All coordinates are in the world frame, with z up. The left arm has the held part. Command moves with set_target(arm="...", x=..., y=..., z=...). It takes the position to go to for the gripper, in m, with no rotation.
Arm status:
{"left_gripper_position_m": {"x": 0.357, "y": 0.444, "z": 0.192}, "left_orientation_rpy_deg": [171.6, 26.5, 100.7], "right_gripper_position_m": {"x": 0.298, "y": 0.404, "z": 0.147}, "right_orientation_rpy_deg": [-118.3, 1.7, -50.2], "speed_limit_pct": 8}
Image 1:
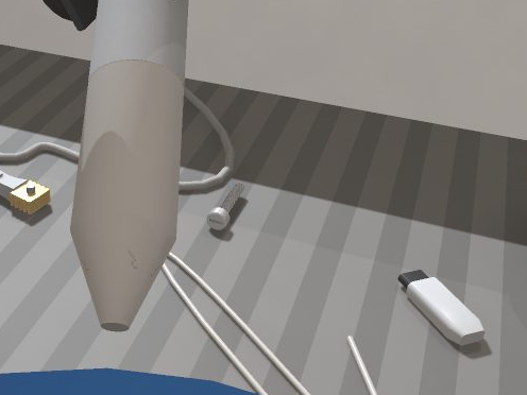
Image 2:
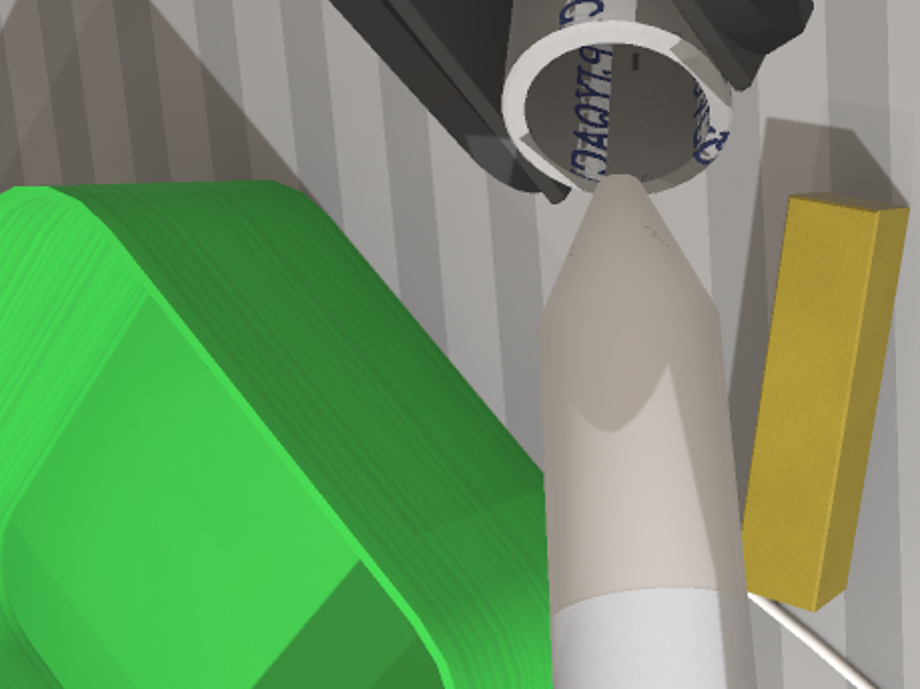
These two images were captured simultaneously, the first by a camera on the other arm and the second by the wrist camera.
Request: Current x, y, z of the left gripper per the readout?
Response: {"x": 0.357, "y": 0.444, "z": 0.192}
